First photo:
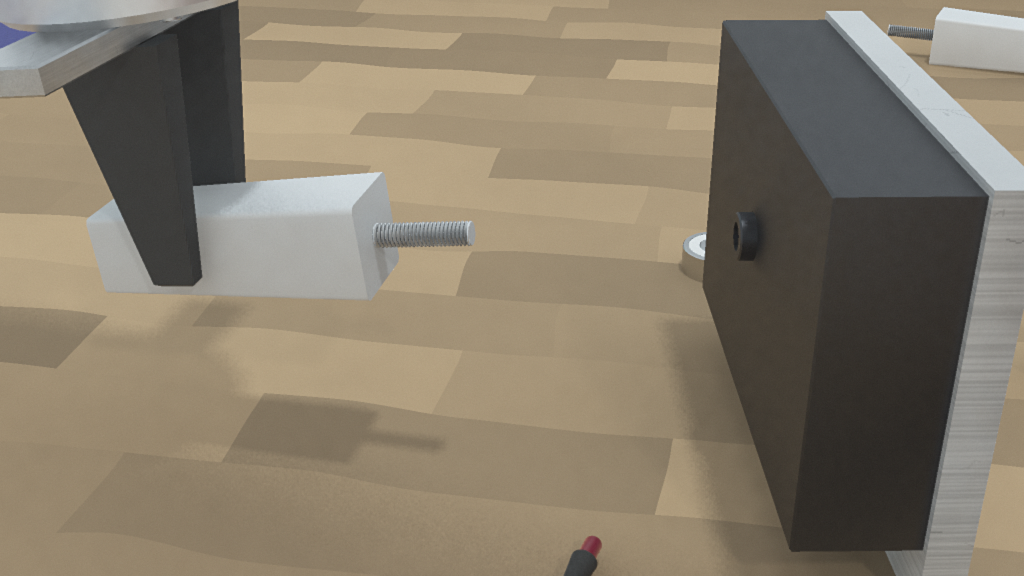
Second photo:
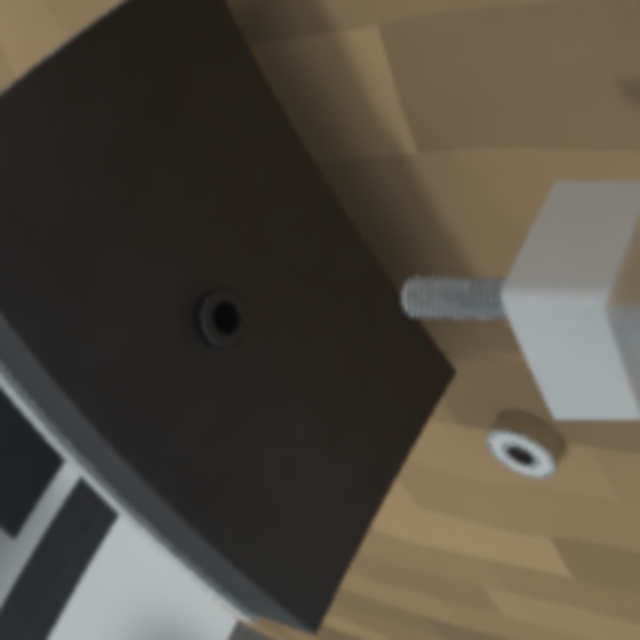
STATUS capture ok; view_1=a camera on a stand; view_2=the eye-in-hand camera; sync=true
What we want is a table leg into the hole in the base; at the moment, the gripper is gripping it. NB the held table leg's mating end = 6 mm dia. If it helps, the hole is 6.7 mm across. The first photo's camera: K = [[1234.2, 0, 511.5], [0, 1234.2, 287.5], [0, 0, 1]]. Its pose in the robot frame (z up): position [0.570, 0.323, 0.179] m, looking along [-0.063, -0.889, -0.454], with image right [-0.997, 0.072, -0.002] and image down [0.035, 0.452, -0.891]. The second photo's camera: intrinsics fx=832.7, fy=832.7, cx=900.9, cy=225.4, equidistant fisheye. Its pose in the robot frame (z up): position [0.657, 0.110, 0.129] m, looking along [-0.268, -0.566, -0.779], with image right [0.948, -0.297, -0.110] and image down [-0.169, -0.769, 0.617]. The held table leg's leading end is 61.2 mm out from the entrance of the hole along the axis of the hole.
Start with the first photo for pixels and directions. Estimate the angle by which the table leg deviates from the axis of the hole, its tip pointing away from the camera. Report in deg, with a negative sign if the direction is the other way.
-15

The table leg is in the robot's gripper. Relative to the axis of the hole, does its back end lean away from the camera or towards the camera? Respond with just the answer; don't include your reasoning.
away

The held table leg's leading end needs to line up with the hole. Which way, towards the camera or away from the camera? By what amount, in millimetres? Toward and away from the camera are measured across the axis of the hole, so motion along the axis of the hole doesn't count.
2 mm away

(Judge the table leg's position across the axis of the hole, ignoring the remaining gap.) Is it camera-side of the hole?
Yes.

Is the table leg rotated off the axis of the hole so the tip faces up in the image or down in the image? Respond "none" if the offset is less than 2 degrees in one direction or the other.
none
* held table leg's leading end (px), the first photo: (472, 233)
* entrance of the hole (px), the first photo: (735, 236)
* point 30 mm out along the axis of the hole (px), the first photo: (606, 237)
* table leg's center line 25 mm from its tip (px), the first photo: (370, 235)
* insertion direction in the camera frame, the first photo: [1.00, -0.01, 0.01]
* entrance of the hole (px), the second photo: (225, 318)
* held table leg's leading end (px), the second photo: (412, 297)
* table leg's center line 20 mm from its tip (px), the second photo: (532, 299)
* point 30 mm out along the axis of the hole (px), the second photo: (306, 308)
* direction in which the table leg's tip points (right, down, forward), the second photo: [-1.00, 0.01, 0.00]
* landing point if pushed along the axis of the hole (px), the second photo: (216, 320)
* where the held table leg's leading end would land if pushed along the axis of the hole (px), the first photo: (737, 231)
